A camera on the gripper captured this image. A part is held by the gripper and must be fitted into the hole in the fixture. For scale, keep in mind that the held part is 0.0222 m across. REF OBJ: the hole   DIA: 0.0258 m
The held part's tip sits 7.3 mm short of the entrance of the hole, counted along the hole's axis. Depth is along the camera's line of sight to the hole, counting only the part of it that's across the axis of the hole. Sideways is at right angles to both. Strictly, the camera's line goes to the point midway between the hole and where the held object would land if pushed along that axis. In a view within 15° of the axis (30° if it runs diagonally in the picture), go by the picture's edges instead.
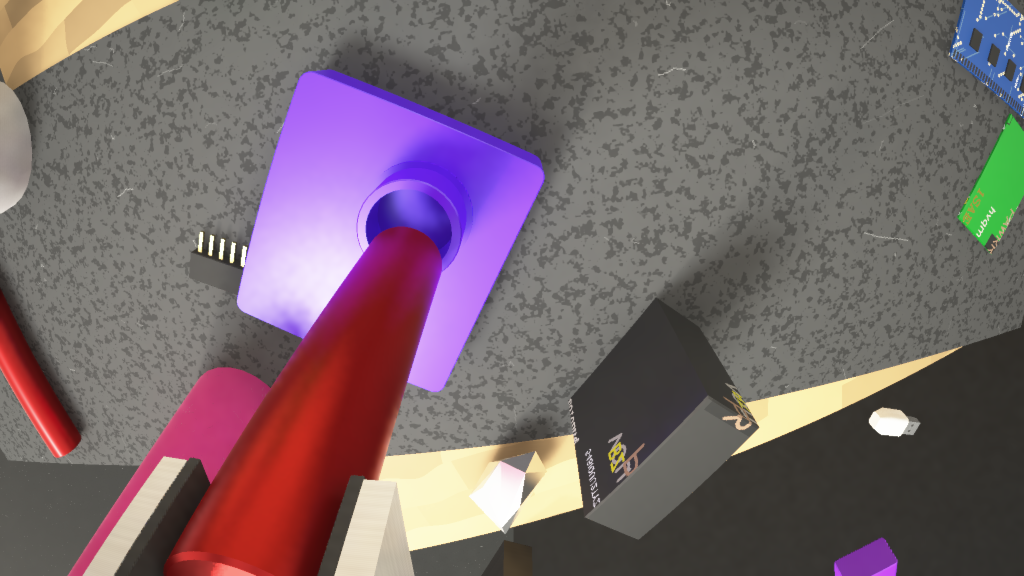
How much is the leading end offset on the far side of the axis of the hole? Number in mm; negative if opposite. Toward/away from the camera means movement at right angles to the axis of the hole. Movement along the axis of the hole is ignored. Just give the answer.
6.3
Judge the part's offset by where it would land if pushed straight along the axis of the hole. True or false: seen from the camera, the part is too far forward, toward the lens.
False
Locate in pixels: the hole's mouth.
[408, 232]
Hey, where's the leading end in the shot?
[403, 263]
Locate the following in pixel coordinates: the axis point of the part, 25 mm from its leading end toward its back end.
[384, 301]
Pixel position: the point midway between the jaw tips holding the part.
[289, 518]
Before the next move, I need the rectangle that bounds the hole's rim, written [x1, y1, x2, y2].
[365, 189, 451, 273]
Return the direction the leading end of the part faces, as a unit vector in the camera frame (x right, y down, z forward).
[0.00, -0.39, 0.92]
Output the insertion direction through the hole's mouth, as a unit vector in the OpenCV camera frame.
[0.00, -0.39, 0.92]
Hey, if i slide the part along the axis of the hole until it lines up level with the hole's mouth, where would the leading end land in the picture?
[408, 254]
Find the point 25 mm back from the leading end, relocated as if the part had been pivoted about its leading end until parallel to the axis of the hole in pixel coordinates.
[384, 301]
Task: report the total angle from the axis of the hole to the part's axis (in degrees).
0
